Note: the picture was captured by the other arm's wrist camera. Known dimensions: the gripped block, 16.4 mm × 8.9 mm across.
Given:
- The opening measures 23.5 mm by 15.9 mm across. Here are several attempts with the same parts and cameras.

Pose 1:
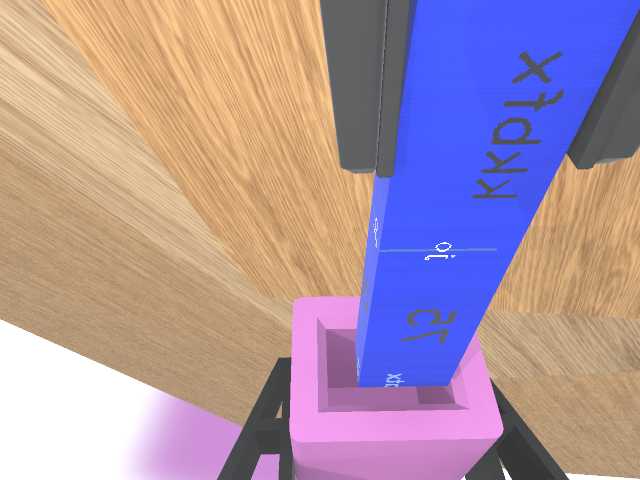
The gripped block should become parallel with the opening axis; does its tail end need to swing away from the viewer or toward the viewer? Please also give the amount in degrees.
0 degrees
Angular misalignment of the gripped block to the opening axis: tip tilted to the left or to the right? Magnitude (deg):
0 degrees
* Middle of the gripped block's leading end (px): (399, 364)

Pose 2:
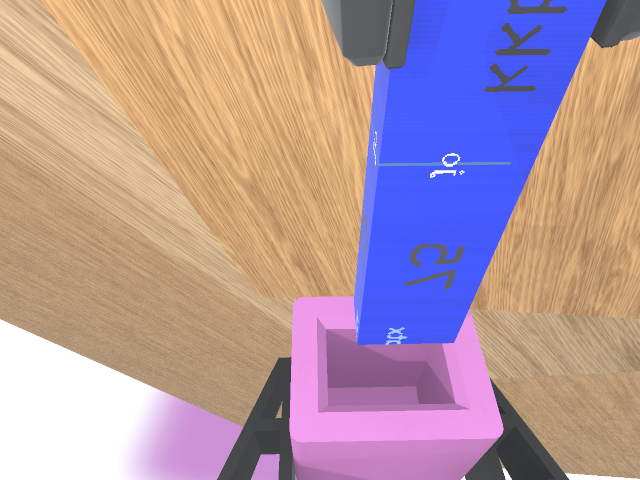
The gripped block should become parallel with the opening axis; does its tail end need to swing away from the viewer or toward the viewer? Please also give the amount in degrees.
0 degrees
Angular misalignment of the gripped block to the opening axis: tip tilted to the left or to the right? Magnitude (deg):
0 degrees
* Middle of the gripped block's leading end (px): (401, 321)

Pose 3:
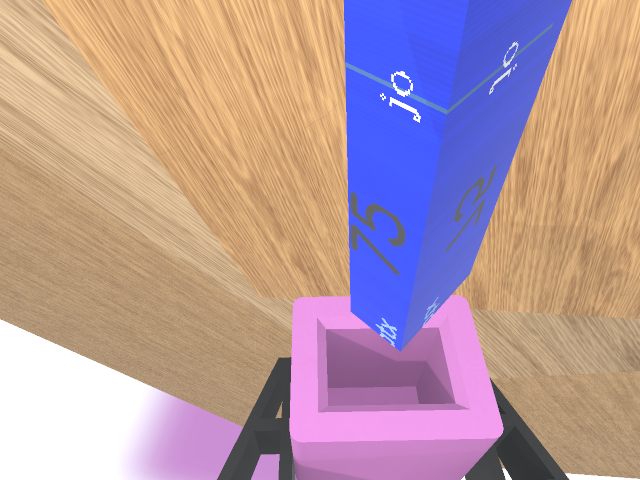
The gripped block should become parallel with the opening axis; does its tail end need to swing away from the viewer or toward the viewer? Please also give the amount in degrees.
Away, 6 degrees
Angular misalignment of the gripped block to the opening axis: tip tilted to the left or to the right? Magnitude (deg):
Right, 2 degrees
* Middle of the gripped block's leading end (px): (411, 292)

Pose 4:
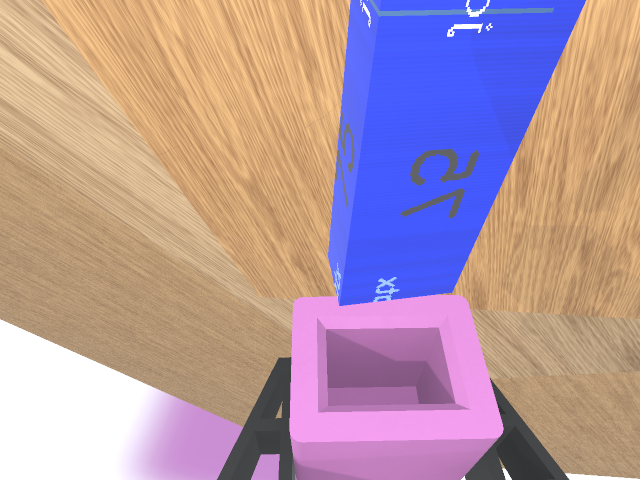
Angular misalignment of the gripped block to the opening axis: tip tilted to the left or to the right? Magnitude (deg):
Left, 2 degrees
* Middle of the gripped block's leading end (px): (388, 274)

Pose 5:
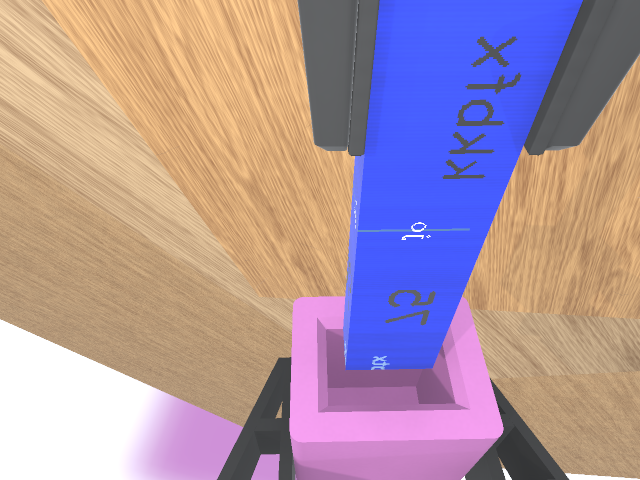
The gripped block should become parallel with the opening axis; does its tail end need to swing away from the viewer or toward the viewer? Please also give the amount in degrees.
0 degrees
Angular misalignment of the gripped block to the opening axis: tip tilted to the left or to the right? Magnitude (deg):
0 degrees
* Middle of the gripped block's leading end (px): (386, 348)

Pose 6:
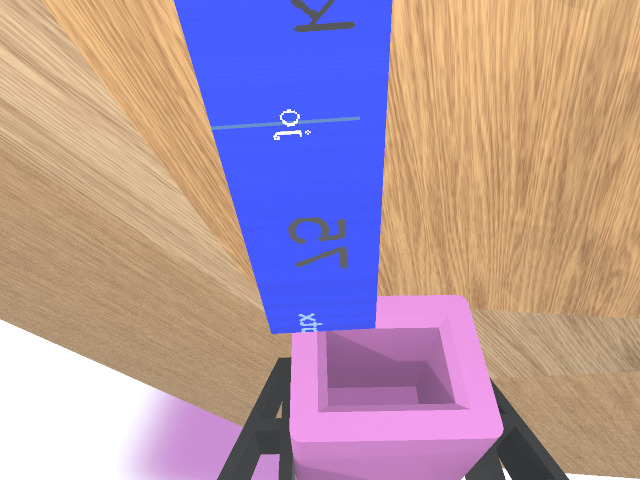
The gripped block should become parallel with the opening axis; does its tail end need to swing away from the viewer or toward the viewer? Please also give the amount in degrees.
Away, 1 degree
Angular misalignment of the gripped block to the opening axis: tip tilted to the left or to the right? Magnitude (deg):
Right, 4 degrees
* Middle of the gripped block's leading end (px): (322, 307)

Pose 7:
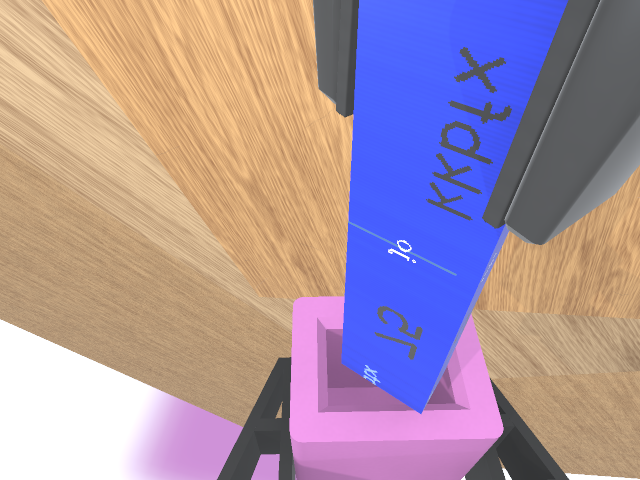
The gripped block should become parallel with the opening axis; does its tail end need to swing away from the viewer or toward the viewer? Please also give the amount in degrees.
Away, 1 degree
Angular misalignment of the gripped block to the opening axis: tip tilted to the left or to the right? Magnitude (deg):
Right, 1 degree
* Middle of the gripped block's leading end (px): (391, 368)

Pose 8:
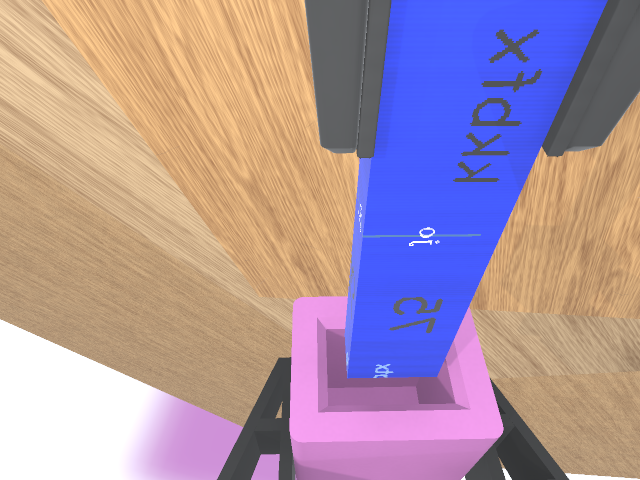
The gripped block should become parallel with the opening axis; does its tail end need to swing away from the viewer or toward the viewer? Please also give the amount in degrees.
0 degrees
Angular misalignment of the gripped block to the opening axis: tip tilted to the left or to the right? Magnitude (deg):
0 degrees
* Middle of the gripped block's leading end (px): (389, 355)
